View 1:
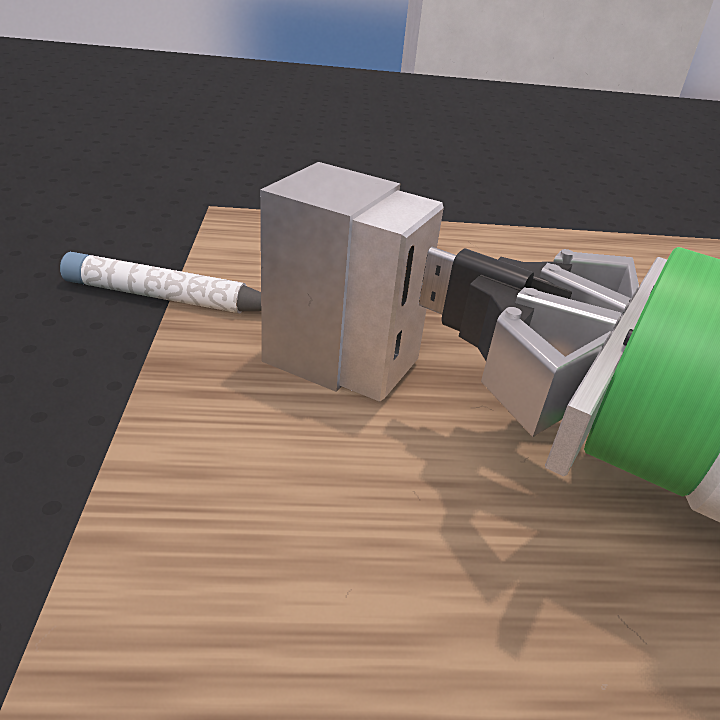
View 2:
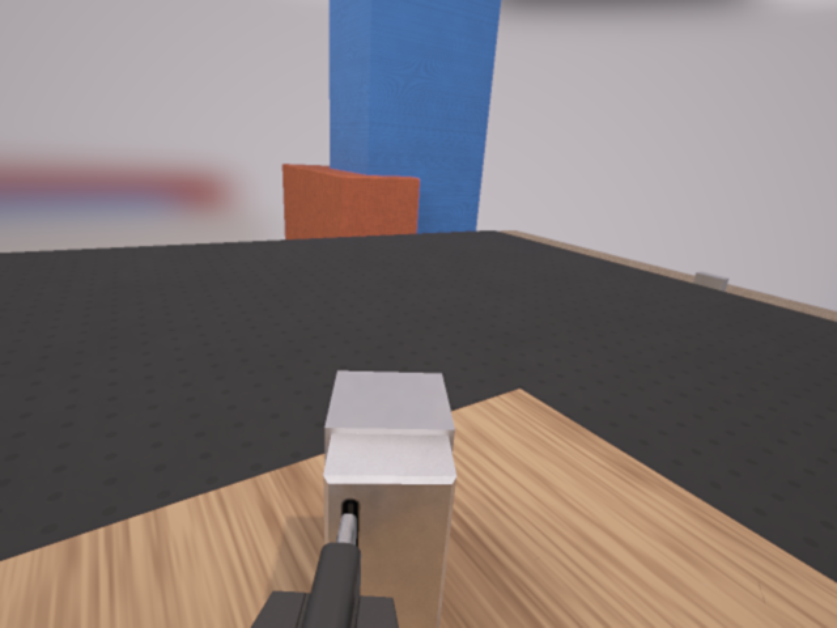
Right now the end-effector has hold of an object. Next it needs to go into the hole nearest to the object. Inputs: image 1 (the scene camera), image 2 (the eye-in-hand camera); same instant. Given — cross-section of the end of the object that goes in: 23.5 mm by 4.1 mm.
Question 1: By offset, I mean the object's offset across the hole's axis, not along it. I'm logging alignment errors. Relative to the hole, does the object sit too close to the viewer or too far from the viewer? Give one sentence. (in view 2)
It sits too close to the viewer.

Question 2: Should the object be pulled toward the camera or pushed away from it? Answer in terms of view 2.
pushed

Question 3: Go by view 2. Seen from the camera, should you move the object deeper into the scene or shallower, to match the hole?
Deeper

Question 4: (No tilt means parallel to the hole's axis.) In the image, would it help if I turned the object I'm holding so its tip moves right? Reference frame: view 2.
No
